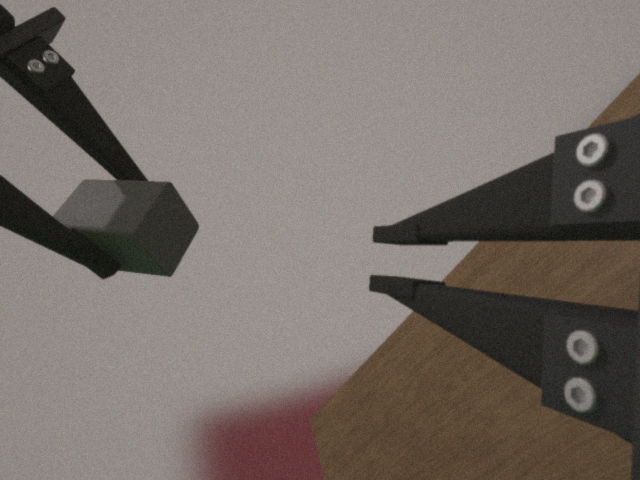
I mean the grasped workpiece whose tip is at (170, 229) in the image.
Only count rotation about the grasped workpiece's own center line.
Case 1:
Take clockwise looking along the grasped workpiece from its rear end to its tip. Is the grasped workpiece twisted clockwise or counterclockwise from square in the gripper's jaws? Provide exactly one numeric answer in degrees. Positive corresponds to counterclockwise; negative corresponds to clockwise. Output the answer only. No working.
-4.8
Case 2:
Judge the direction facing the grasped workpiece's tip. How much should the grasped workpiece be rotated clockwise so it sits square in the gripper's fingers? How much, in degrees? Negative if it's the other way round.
+4.8
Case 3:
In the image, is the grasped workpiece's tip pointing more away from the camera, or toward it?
Toward
